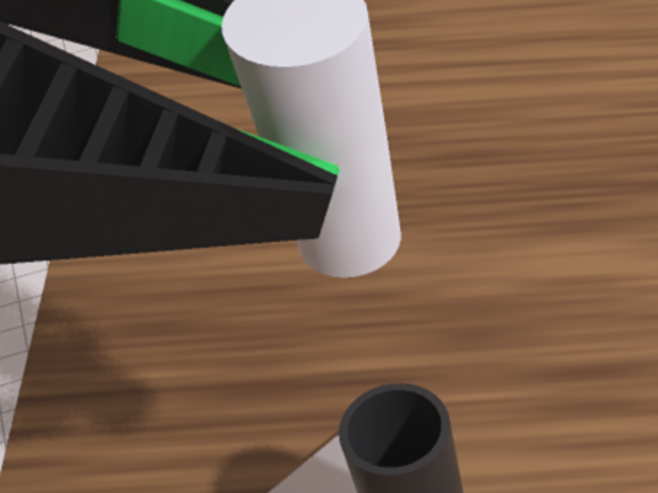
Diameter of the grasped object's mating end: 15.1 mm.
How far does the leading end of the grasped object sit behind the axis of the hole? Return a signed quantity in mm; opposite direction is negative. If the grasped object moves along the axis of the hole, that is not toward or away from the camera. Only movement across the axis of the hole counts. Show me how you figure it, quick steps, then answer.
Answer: Bottom at [349, 239], hole at [394, 427]
Gap along the axis ≈ 42.7 mm
Pushed straight in, it lands at [396, 419]
Its miss has a component of 7.6 px away from the viewer
Scale that way ≈ 4.82 px/mm
Offset = 7.6 / 4.82 = 1.6 mm
Answer: +1.6
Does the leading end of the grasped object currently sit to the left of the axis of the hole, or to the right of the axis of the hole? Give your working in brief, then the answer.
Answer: Bottom at [349, 239], hole at [394, 427]
Gap along the axis ≈ 42.7 mm
Pushed straight in, it lands at [396, 419]
Its miss has a component of 4.0 px to the right
Scale that way ≈ 5.98 px/mm
Offset = 4.0 / 5.98 = 0.7 mm
Answer: Right
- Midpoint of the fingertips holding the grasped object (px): [345, 145]
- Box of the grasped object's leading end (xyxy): [298, 202, 400, 277]
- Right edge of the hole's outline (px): [440, 416]
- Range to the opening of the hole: 19.0 cm
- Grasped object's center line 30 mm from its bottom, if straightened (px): [300, 50]
